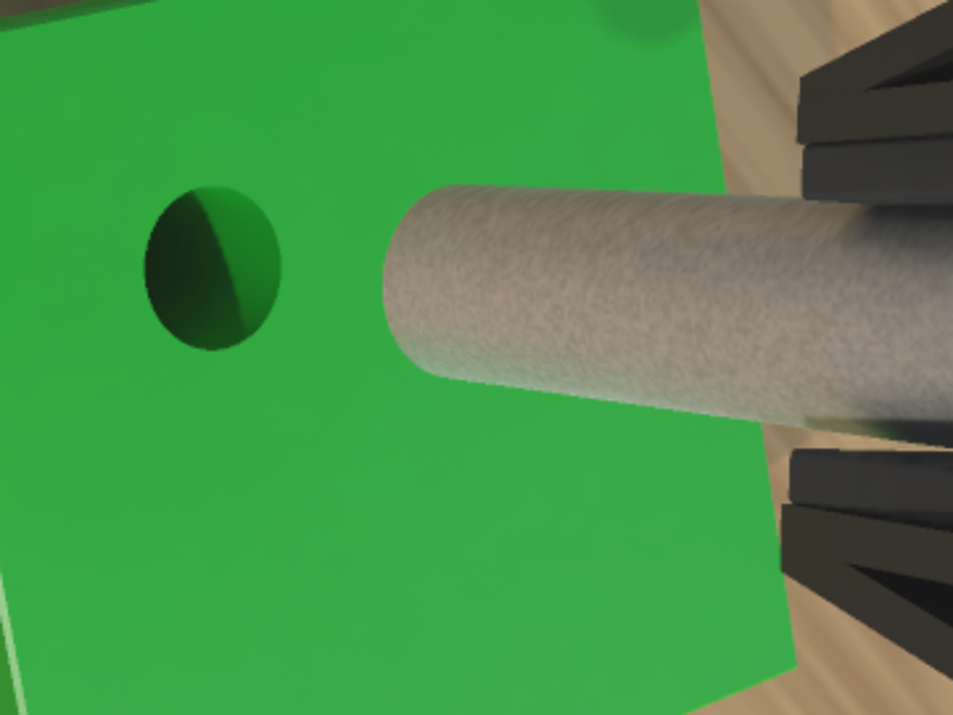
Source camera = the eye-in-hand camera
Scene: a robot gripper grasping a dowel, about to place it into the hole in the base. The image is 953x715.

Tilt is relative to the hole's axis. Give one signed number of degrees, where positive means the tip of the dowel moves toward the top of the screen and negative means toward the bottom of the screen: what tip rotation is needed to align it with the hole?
-2
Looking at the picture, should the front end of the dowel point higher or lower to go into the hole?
lower
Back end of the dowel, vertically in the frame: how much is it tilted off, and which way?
2°, down
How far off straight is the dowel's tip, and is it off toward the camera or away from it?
2°, toward the camera
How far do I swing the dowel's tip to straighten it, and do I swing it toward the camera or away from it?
2°, away from the camera
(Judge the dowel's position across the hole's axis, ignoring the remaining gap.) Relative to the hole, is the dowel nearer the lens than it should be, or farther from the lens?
Nearer
